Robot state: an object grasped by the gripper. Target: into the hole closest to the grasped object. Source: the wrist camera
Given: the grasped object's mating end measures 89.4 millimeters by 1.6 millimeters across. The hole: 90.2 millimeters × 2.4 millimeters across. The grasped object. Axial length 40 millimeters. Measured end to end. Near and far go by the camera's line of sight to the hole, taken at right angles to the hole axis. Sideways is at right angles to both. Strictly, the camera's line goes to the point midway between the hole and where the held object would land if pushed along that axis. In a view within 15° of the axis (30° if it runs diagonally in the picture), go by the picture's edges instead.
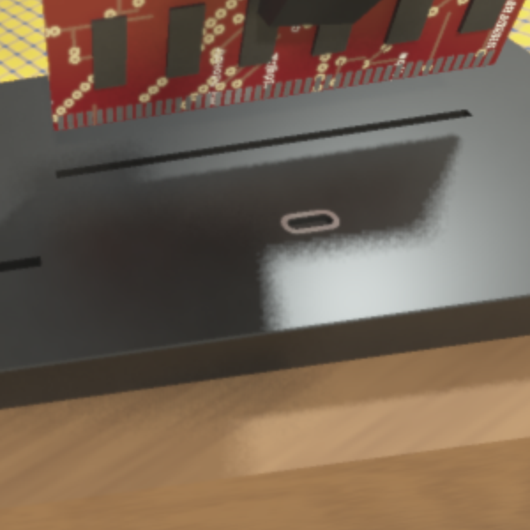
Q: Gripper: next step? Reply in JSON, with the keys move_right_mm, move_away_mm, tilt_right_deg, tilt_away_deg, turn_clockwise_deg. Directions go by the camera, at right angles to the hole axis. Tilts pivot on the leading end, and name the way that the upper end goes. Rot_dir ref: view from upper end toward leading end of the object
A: {"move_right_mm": 0.0, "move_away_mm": -0.3, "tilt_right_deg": 0, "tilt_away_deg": 0, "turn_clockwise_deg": 0}
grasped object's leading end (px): (270, 96)
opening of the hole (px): (261, 143)
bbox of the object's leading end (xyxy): [63, 62, 483, 130]
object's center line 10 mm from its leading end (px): (279, 55)
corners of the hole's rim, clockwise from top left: (61, 169), (459, 110), (466, 117), (63, 177)
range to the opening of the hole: 14.3 cm
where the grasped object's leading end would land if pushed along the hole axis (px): (261, 143)
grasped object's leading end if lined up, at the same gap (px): (270, 97)
